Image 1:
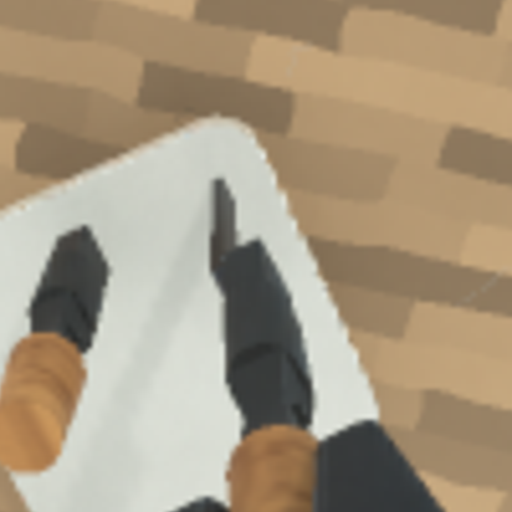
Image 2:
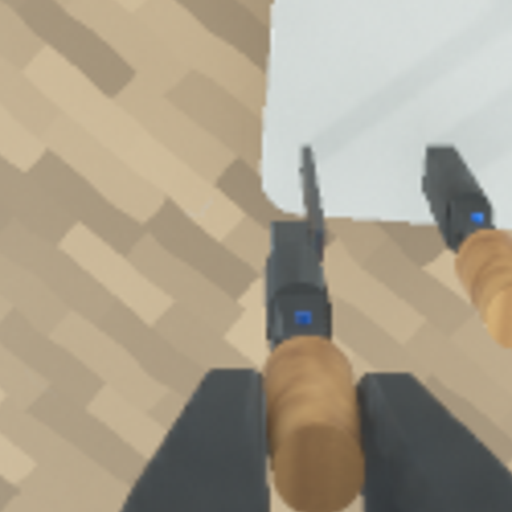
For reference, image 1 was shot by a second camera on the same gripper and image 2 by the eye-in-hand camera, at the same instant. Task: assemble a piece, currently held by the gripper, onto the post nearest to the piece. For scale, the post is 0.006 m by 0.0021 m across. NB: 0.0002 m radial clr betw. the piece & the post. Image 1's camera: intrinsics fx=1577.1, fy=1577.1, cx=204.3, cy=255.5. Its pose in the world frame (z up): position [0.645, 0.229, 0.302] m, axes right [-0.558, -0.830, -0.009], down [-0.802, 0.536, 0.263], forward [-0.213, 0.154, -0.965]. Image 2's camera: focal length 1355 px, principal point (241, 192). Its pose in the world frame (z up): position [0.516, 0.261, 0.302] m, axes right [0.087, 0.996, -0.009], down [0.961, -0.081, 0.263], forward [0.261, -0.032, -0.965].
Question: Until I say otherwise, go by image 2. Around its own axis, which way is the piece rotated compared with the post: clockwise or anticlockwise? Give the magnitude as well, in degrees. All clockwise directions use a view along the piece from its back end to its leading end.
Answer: Anticlockwise, 3°
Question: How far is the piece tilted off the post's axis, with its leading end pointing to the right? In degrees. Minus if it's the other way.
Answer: -1
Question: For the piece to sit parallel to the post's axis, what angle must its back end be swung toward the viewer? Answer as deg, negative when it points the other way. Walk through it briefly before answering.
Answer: If it were straight, the piece would be seen about 18° from end-on
It's seen about 15° from end-on
Its back end leans 18 - 15 = 3° toward the viewer, so its leading end points away from the viewer
Answer: -3
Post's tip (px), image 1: (225, 287)
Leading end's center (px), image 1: (255, 275)
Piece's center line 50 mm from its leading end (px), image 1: (273, 411)
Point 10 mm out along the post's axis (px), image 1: (225, 307)
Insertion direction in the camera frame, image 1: [0.01, -0.26, 0.96]
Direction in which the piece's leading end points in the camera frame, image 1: [-0.01, -0.31, 0.95]
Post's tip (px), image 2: (318, 246)
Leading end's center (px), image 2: (289, 249)
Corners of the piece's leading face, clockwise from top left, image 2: (271, 219), (309, 220), (307, 278), (269, 278)
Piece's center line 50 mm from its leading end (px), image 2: (301, 339)
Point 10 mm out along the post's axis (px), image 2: (321, 263)
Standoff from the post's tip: 2.0 mm
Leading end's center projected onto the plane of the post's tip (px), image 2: (289, 246)
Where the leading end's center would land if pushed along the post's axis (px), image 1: (255, 271)
